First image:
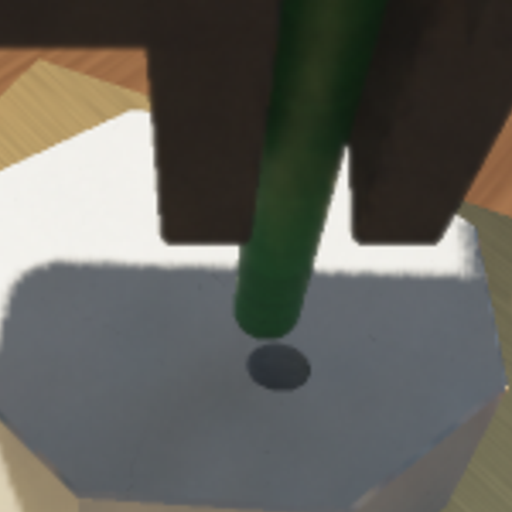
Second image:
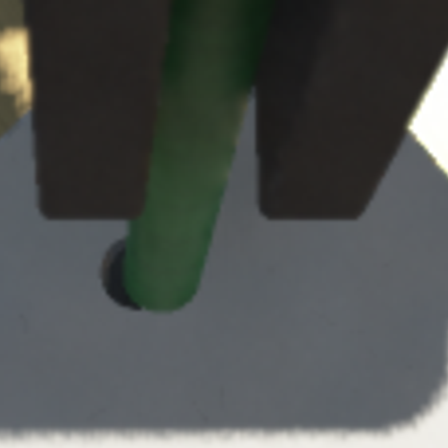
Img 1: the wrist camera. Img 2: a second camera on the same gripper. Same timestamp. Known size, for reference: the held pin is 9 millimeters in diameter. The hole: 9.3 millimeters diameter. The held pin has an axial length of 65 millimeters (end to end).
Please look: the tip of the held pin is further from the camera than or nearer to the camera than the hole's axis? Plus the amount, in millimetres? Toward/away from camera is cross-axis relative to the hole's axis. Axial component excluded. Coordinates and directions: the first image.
0.2 mm further

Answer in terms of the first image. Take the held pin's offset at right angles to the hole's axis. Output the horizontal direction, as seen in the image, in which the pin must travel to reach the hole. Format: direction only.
right

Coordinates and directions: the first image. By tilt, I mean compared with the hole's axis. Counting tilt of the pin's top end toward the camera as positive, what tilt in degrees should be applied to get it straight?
-23°

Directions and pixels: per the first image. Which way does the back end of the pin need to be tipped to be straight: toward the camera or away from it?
The back end needs to be tipped away from the camera.

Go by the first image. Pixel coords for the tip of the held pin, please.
(266, 308)

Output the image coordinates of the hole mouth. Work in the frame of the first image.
(278, 366)

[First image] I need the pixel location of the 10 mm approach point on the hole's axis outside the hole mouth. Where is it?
(289, 315)

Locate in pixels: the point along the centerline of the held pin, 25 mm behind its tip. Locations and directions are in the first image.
(284, 213)

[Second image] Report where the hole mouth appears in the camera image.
(136, 272)

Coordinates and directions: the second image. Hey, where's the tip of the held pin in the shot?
(161, 276)

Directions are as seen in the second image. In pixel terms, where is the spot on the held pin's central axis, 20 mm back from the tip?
(177, 190)

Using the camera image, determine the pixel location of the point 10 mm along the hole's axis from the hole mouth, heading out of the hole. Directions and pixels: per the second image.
(135, 269)

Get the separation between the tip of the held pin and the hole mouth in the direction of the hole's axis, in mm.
10.3

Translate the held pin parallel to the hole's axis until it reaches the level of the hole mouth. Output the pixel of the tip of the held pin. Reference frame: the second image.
(160, 278)

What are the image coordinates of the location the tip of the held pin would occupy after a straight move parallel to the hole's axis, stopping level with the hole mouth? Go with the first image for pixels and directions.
(257, 362)

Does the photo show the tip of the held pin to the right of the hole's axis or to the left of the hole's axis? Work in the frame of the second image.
Right

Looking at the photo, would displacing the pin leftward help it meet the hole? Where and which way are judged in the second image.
Yes

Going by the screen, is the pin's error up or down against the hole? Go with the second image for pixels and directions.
The error is down on the screen.
